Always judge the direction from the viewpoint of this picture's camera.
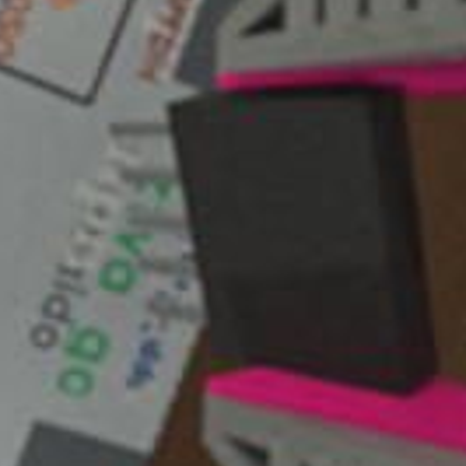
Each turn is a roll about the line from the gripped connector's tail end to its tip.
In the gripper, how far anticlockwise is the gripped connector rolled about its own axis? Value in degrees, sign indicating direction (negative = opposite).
18
